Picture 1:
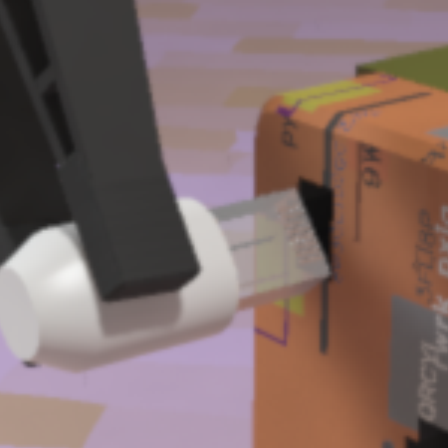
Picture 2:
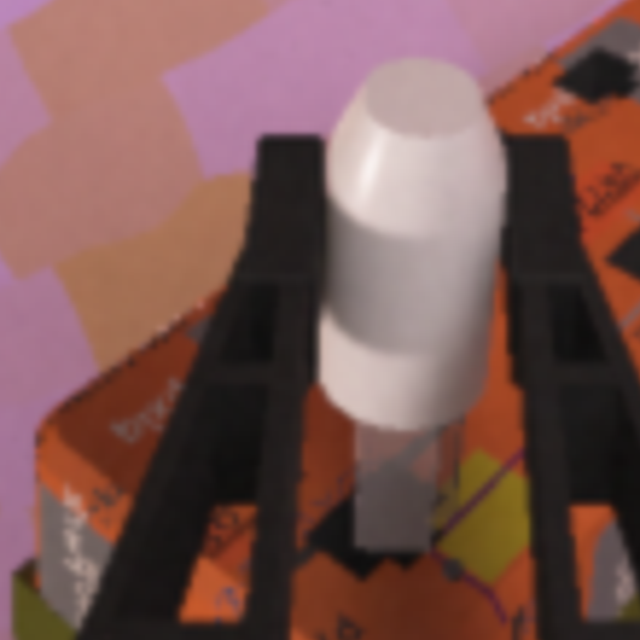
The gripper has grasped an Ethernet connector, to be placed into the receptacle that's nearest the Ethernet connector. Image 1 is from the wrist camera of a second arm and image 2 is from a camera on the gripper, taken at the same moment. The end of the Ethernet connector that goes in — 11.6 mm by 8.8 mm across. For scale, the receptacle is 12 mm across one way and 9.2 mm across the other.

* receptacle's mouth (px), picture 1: [315, 229]
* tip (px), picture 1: [301, 241]
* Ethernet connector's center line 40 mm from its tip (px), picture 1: [23, 311]
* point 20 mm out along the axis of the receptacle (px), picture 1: [183, 263]
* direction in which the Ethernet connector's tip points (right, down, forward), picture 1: [0.86, -0.25, 0.45]
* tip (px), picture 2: [392, 496]
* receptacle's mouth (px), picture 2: [376, 516]
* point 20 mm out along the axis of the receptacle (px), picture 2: [387, 329]
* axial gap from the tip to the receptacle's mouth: 1.7 mm
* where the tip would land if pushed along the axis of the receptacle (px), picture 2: [391, 511]
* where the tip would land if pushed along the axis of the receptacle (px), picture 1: [311, 238]
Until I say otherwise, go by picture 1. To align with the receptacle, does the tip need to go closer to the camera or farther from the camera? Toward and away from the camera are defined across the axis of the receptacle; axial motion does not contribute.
closer
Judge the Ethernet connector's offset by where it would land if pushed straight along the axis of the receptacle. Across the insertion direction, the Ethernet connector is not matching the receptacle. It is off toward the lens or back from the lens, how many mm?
Back from the lens, 1.1 mm.
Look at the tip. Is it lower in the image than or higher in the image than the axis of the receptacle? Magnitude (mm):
lower, 1.0 mm
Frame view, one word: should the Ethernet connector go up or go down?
up
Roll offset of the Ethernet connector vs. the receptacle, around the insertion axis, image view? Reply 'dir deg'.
ccw 39
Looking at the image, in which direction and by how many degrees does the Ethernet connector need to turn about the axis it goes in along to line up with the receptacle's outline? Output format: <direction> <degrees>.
clockwise 39
